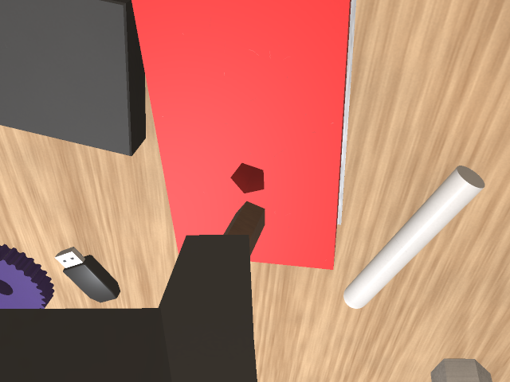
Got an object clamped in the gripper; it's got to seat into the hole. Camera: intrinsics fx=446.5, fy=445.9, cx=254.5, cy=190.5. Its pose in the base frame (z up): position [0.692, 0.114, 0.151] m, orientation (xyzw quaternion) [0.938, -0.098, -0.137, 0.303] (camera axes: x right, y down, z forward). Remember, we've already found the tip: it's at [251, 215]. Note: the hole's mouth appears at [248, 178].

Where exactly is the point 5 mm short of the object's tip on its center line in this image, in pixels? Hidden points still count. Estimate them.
[247, 223]

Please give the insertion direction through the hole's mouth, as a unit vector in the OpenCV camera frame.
[0.20, -0.54, 0.82]

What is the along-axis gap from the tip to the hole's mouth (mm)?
3.6 mm

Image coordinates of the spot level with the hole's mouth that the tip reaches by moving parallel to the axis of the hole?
[254, 209]

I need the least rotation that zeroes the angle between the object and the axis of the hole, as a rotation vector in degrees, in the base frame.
[4, 3, 0]

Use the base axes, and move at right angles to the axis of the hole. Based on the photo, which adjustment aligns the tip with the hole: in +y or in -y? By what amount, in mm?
+y, 12.0 mm

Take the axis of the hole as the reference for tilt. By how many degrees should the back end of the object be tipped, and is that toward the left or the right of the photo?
5°, toward the right.

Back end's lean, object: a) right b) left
b

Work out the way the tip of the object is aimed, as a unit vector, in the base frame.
[0.04, -0.14, -0.99]

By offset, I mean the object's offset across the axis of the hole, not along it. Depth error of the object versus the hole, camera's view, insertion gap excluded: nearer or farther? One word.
farther

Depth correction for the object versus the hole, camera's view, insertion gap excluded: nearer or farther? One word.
nearer

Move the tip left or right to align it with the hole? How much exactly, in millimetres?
Left, 5.3 mm

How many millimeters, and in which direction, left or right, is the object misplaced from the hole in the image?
5.3 mm, right
